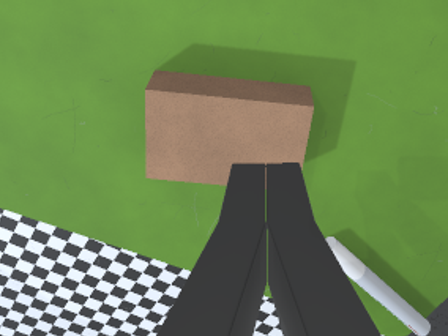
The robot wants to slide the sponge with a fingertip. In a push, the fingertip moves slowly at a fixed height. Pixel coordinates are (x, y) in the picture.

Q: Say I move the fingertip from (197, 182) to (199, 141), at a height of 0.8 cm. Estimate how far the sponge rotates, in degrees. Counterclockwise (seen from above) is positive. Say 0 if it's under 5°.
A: -13
